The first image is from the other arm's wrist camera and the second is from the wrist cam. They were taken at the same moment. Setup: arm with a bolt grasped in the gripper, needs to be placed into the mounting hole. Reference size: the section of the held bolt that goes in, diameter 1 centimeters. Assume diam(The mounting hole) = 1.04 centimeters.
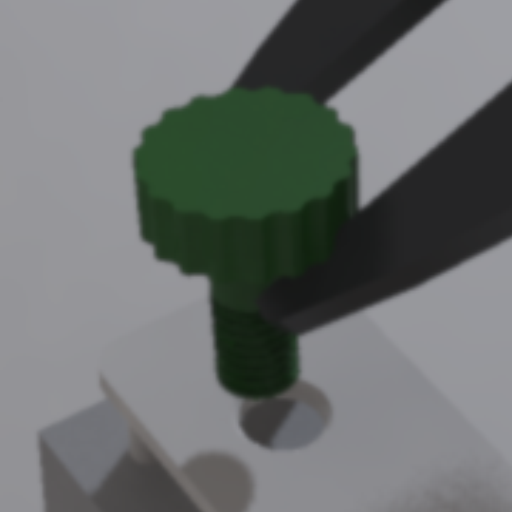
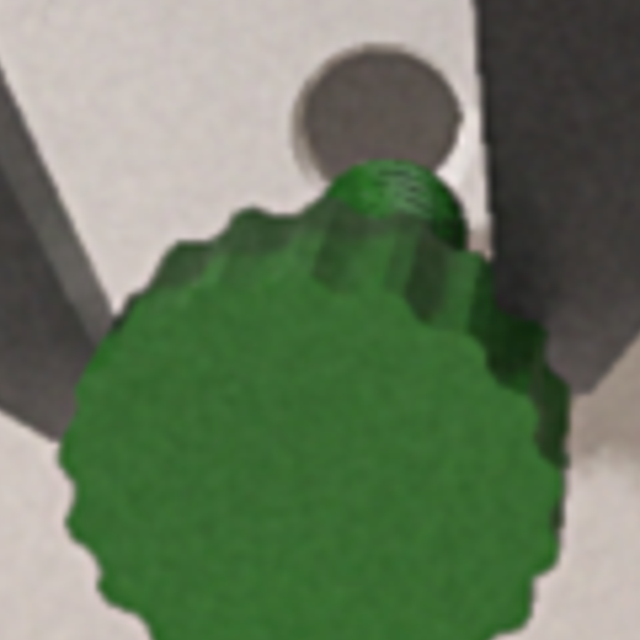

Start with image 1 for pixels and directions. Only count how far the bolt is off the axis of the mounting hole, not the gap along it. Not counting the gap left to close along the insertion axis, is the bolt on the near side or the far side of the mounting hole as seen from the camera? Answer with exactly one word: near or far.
near
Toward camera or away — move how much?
1.5 mm away from the camera.
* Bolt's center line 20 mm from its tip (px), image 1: x=249, y=235
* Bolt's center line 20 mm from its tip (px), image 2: x=343, y=391
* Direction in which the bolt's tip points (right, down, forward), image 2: [0.11, -0.50, 0.86]
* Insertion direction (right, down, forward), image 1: [0.04, 0.65, 0.76]
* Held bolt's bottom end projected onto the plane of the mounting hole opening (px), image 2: x=392, y=180
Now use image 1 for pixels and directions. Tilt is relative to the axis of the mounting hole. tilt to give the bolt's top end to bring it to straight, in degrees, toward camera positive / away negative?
+6°
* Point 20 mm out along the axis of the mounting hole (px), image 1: x=286, y=294
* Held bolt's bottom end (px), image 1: x=257, y=374
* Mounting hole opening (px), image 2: x=383, y=132
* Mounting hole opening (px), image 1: x=282, y=413
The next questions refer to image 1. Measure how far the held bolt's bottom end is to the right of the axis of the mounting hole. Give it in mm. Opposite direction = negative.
-2.9
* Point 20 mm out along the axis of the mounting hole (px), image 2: x=381, y=259
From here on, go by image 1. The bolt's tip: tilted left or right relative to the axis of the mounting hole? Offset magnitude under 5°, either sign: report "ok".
ok
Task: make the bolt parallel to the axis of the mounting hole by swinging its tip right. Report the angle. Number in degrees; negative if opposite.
-4
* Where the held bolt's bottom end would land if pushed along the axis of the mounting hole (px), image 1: x=256, y=422
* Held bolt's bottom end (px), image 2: x=392, y=231
